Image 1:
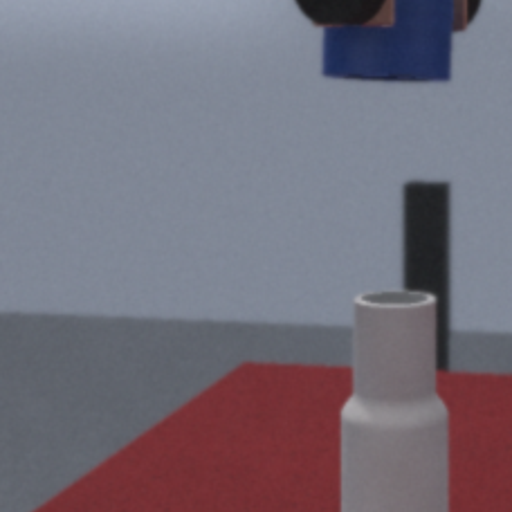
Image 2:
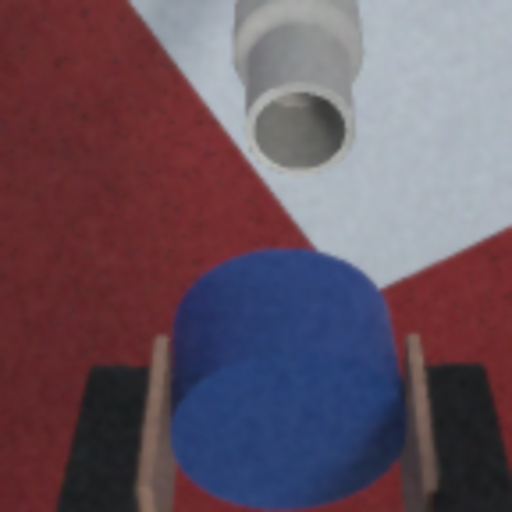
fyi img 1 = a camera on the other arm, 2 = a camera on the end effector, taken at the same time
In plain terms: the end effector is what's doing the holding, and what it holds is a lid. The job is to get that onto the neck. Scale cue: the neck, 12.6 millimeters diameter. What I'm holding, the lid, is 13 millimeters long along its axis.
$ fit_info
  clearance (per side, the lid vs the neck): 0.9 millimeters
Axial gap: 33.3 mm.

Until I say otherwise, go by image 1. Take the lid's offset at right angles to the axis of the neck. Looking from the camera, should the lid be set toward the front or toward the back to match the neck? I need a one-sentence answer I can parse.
It should be set toward the back.
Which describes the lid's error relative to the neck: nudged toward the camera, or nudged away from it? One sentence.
It's nudged toward the camera.
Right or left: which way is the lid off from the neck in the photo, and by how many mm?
Left, 1 mm
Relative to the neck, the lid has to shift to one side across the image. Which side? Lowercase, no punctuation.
right
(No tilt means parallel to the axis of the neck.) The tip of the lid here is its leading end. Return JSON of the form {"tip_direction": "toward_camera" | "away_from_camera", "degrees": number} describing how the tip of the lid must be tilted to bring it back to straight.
{"tip_direction": "away_from_camera", "degrees": 3}
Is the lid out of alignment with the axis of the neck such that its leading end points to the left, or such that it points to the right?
left
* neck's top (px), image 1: [395, 298]
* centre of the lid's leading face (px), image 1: [386, 78]
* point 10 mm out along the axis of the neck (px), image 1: [395, 232]
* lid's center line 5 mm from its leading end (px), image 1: [387, 45]
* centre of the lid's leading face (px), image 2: [281, 329]
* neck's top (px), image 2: [299, 131]
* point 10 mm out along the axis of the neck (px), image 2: [301, 183]
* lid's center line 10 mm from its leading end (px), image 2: [287, 409]
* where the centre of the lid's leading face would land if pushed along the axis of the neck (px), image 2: [281, 129]
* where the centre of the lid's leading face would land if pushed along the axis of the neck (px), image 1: [385, 299]
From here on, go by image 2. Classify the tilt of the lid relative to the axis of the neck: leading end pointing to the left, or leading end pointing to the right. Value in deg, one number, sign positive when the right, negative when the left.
-3
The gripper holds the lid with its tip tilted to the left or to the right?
The tip is tilted to the left.
